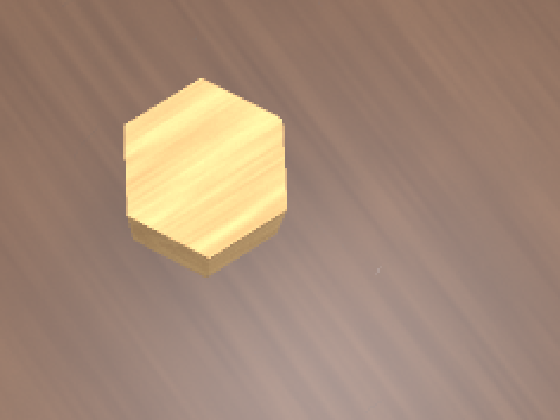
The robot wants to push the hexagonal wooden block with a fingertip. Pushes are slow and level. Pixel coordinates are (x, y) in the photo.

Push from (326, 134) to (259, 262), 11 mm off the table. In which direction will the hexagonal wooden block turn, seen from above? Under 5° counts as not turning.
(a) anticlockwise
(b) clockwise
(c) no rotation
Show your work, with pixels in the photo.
In the photo, it goes mostly down.
The center of mass is at (203, 182). Projected to the push's height, it's at (203, 189).
The push's line passes right of the center of mass.
Pushing down, right of the center of mass, turns it clockwise.
Answer: b
